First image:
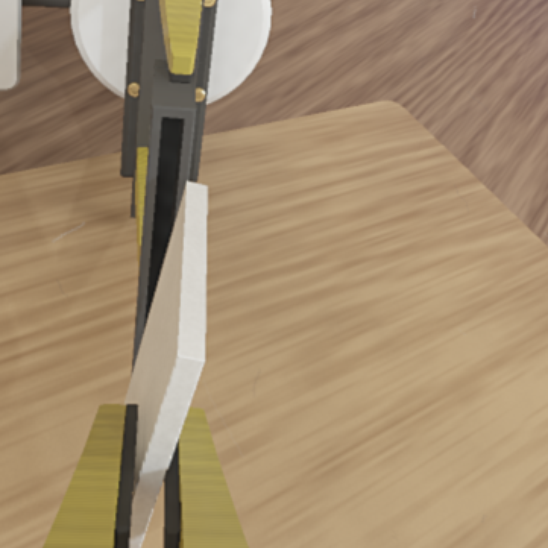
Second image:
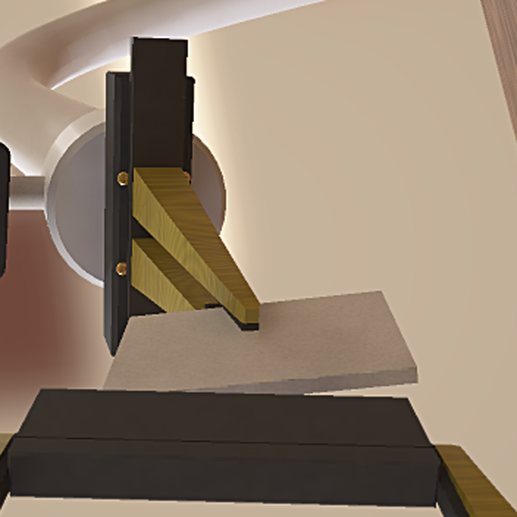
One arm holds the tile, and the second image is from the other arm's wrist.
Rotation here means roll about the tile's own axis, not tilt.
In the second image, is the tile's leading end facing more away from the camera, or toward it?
Toward
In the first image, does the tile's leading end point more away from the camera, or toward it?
Away
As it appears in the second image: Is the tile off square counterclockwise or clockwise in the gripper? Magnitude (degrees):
Counterclockwise, 10 degrees
